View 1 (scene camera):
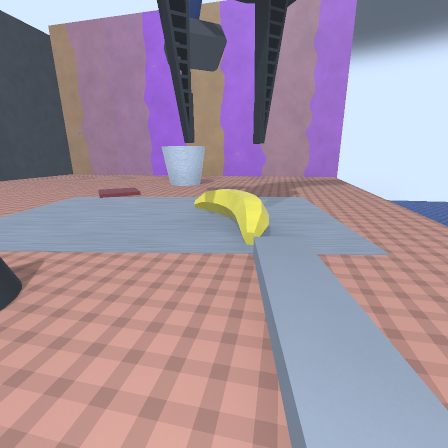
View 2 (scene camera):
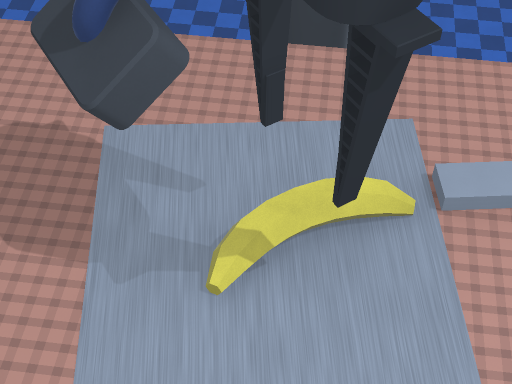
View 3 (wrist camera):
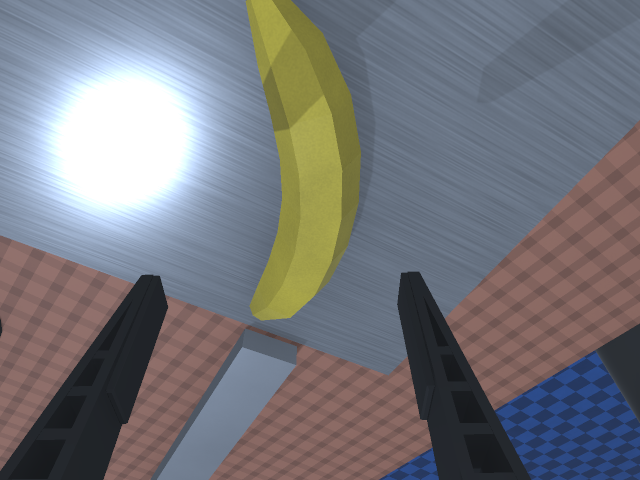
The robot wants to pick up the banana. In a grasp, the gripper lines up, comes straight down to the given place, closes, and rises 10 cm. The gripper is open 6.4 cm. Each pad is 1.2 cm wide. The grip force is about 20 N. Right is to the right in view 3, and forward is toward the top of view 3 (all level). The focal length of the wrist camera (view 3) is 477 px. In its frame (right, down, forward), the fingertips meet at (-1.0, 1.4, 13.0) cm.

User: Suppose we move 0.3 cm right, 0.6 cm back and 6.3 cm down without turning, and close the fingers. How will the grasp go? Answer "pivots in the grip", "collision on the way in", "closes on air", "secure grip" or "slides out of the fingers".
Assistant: secure grip
